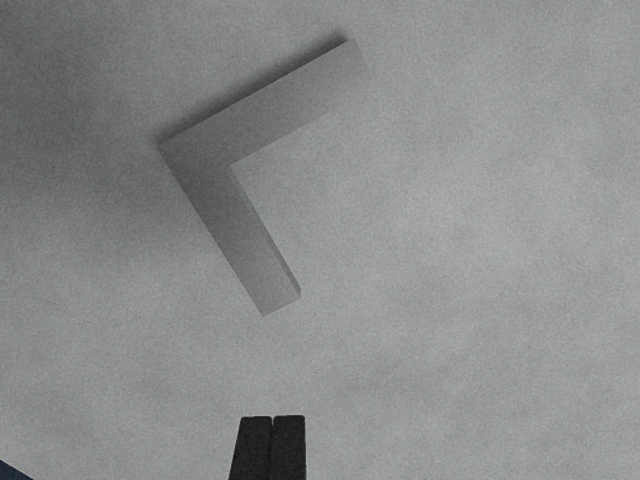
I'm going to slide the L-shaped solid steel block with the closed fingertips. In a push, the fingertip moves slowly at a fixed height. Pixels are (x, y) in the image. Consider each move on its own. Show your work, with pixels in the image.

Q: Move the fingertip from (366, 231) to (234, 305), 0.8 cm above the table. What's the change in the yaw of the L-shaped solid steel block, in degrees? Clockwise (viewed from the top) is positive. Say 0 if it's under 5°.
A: Center of mass: (257, 174)
Looking along the push, its line passes 5.2 cm left of the center of mass.
Pushing on the left turns it clockwise.
Answer: 29

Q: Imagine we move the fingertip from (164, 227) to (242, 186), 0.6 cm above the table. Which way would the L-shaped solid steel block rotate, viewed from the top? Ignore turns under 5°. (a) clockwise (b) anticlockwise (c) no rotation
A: Center of mass: (257, 174)
Looking along the push, its line passes 0.2 cm right of the center of mass.
That leaves almost no lever to turn it.
Answer: c

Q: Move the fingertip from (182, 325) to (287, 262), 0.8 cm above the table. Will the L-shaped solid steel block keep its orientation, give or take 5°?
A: Center of mass: (257, 174)
Looking along the push, its line passes 4.5 cm right of the center of mass.
Pushing on the right turns it counterclockwise.
Answer: No.
